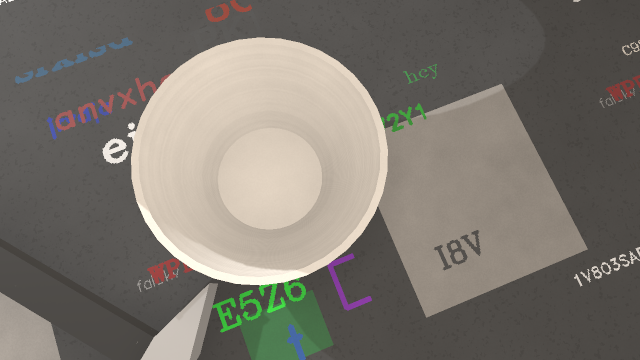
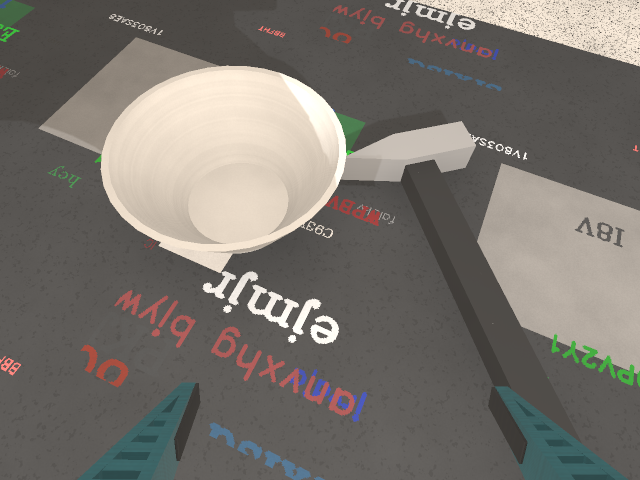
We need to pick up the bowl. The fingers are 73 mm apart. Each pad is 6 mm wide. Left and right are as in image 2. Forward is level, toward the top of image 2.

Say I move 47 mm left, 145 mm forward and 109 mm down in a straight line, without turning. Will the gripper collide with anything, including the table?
Yes
